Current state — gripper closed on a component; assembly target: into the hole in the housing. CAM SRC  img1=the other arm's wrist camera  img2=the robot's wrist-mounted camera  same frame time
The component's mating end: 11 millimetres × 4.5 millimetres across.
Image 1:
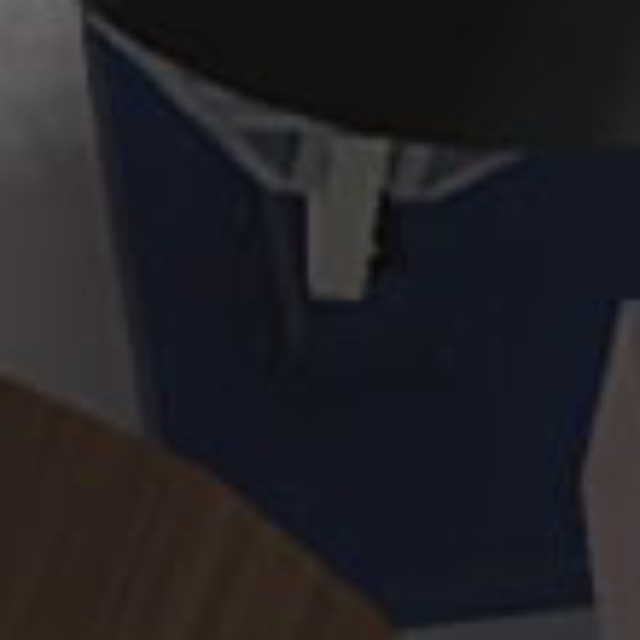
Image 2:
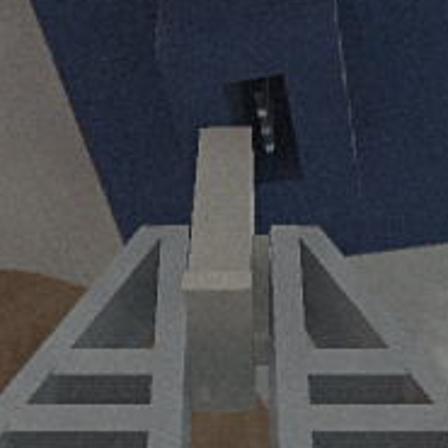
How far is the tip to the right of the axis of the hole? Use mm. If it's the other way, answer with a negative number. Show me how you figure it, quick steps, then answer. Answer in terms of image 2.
Tip at (228, 178), hole at (264, 132)
Gap along the axis ≈ 0.9 mm
Pushed straight in, it lands at (228, 171)
Its miss has a component of 35.8 px to the left
Scale that way ≈ 11.1 px/mm
Offset = 35.8 / 11.1 = 3.2 mm
Answer: -3.2

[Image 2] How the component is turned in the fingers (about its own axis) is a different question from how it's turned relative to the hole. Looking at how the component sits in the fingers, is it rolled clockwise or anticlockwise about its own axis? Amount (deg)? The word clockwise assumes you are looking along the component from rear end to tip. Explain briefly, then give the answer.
Across its tip, its midline runs from (204, 178) to (253, 177)
Square in the fingers, that would run from (204, 177) to (253, 178)
So it's rolled about 2° anticlockwise
Answer: 2 degrees anticlockwise

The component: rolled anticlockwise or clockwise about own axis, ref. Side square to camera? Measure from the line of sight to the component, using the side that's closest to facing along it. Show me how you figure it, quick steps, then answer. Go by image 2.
Across its tip, its midline runs from (204, 178) to (253, 177)
Square to the camera, that would run from (204, 177) to (253, 179)
So it's rolled about 5° anticlockwise
Answer: anticlockwise

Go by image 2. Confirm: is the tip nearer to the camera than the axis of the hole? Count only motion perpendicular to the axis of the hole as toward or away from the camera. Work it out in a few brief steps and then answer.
Image 2: tip at (228, 178), hole at (264, 132)
Image 1: tip at (333, 250), hole at (369, 212)
Let g be the gap along the axis, d the offset away from image 2's camera, and s the offset to the right in image 2
s ≈ -3.2 mm
In image 2 it looks 4.0 mm out along the axis: 0.63 g + 0.78 d + 0.02 s = 4.0
In image 1 it looks -3.9 mm out along the axis: 0.5 g - 0.85 d + 0.16 s = -3.9
Solving: g = 0.9 mm, d = 4.5 mm
Answer: no

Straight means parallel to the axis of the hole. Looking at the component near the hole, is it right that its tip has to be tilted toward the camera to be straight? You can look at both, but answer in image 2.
Yes

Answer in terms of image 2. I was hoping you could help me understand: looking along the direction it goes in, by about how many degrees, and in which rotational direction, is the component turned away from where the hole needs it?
9° clockwise

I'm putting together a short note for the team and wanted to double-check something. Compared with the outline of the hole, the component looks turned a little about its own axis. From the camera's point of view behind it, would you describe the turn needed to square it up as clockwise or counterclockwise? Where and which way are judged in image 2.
Counterclockwise
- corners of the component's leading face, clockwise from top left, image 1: (307, 200), (357, 201), (361, 300), (309, 299)
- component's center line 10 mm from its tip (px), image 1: (343, 180)
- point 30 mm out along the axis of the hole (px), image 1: (412, 26)
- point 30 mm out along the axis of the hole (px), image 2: (270, 405)
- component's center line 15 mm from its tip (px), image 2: (223, 282)
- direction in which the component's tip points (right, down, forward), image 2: [0.03, -0.67, 0.74]
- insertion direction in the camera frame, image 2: [0.01, -0.77, 0.64]
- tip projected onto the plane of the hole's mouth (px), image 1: (332, 254)

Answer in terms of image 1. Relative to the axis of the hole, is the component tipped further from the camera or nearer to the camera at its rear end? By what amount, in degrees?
7 degrees further
